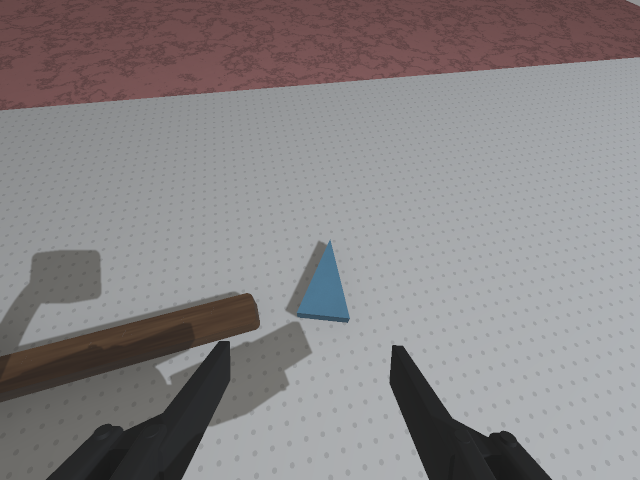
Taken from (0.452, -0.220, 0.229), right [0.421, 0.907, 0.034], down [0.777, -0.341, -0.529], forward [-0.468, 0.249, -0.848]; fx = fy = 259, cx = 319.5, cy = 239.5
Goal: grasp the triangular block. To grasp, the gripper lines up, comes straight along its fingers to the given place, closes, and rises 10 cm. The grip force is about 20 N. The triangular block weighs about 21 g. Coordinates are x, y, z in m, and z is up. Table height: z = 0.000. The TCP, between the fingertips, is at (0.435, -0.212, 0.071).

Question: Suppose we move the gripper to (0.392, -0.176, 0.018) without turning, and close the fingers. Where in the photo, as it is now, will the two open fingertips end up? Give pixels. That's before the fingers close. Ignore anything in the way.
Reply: (276, 298) and (382, 301)

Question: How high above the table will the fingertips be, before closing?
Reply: 0.018 m

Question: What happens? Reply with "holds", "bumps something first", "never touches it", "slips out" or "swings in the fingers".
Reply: holds
